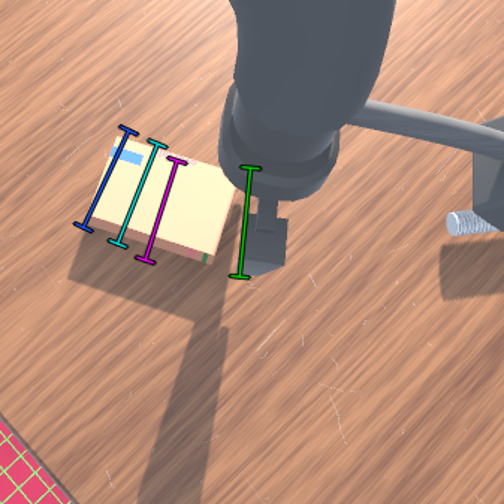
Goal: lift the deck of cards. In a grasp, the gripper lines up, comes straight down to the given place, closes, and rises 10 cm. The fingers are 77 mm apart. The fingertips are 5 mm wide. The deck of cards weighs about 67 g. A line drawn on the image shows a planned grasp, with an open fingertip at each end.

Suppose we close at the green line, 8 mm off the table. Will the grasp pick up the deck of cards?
No.
